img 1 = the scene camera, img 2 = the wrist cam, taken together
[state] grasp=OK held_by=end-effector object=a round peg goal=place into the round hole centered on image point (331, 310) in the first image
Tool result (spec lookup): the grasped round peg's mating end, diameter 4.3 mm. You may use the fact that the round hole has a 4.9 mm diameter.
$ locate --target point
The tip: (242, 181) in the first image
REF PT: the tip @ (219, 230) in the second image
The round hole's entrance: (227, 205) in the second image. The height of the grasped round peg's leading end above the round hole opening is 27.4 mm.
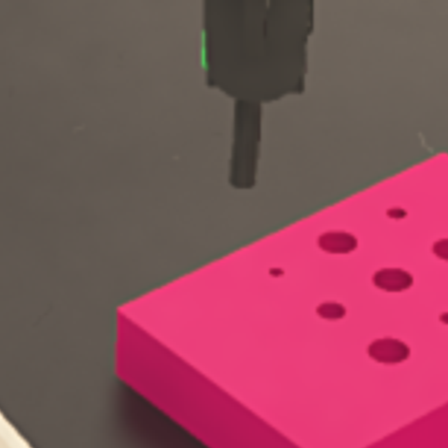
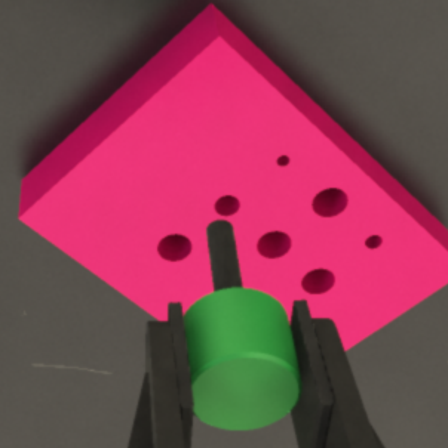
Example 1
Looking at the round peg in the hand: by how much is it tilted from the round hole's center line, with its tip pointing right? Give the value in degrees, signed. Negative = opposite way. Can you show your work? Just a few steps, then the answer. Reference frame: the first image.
Tip at (242, 181)
10 mm back along its center line: (246, 127)
If it were straight, that would be at (244, 127)
The difference has a component of 2.4 px right
At about 6.43 px/mm, that's 2.4 / 6.43 = 0.4 mm
Its rear end leans asin(0.4 / 10) = 2° that way, so its tip points left
Answer: -2
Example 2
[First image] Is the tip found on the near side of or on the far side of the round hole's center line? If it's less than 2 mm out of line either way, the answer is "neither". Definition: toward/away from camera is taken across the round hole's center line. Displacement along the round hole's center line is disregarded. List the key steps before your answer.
The first image: tip at (242, 181), round hole at (331, 310)
The second image: tip at (219, 230), round hole at (227, 205)
Let g be the gap along the axis, d the offset away from the first image's camera, and s the offset to the right in the first image
s ≈ -15.0 mm
In the first image it looks 19.3 mm out along the axis: 0.81 g + 0.59 d + 0.01 s = 19.3
In the second image it looks -1.9 mm across the axis (right is positive): 0.98 d - 0.17 s = -1.9
Solving: g = 27.3 mm, d = -4.5 mm
Answer: Near side
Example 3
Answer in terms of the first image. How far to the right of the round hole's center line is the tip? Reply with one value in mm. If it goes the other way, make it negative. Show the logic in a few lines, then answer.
Tip at (242, 181), round hole at (331, 310)
Gap along the axis ≈ 27.4 mm
Pushed straight in, it lands at (238, 324)
Its miss has a component of 92.6 px left
Scale that way ≈ 6.16 px/mm
Offset = 92.6 / 6.16 = 15.0 mm
Answer: -15.0
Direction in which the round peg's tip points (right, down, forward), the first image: [-0.08, 0.87, 0.48]
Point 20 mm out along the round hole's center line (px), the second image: (240, 272)
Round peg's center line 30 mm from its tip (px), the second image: (240, 369)
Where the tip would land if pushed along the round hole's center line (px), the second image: (202, 139)
